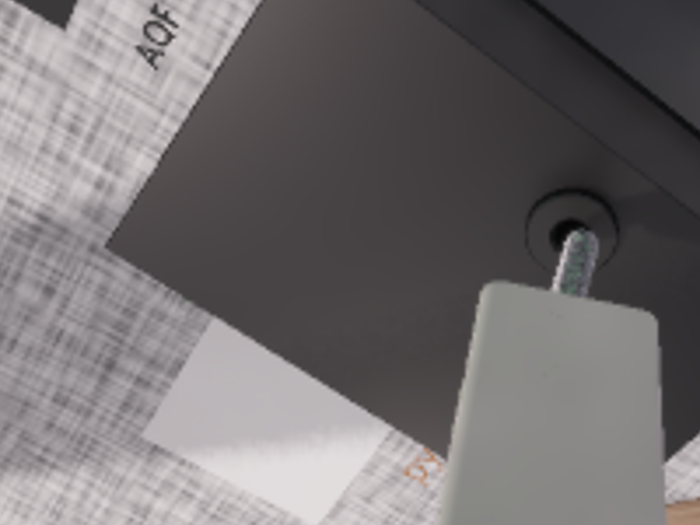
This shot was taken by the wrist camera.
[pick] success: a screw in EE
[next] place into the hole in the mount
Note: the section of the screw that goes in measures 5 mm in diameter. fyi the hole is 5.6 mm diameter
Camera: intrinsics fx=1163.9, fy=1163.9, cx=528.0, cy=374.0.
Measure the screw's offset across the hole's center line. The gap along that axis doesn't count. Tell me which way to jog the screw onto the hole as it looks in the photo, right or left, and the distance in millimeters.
Left, 1.8 millimeters

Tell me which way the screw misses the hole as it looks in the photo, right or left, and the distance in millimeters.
Right, 1.8 millimeters

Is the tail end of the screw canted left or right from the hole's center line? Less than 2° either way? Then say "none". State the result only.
Left

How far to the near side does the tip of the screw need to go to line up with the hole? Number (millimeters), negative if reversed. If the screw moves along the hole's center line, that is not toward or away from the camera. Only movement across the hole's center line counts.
-1.7
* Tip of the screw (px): [582, 243]
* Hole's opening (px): [571, 237]
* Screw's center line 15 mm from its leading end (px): [569, 292]
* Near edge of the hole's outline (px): [572, 221]
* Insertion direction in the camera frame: [0.06, -0.58, 0.81]
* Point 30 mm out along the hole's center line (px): [563, 345]
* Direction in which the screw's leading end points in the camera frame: [0.17, -0.55, 0.82]
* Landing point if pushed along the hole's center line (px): [583, 228]
